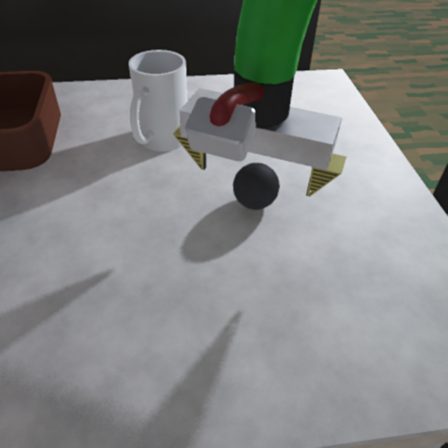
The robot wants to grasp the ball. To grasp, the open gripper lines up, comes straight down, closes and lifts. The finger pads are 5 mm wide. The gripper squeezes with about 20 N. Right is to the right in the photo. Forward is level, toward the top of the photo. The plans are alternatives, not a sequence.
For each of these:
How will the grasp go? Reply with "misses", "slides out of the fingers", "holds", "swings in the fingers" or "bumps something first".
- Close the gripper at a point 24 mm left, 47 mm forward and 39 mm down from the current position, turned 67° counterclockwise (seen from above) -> misses
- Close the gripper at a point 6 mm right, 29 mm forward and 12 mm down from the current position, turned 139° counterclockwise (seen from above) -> slides out of the fingers
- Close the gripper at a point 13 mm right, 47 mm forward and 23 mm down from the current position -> slides out of the fingers
